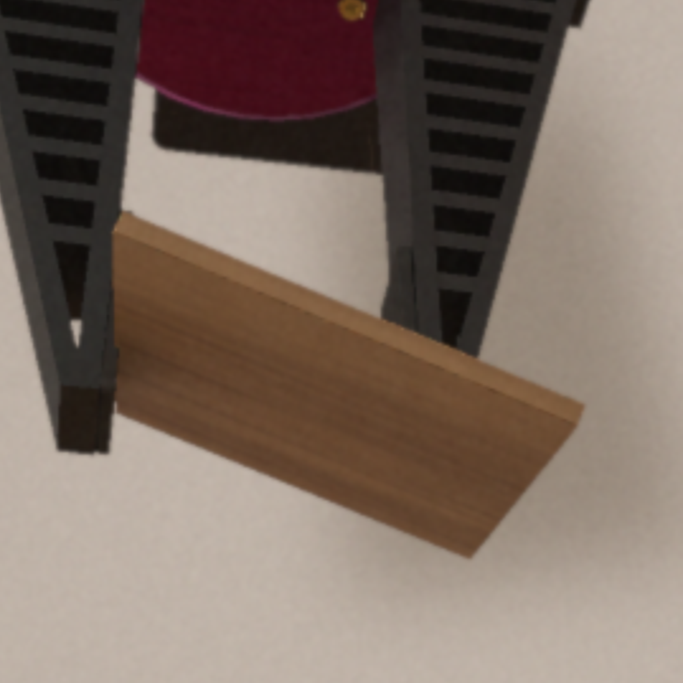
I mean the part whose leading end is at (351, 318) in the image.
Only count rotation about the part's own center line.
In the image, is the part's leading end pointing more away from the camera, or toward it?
toward

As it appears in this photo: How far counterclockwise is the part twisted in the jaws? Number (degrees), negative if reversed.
-18

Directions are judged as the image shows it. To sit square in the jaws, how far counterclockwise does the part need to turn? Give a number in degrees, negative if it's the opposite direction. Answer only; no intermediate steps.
18
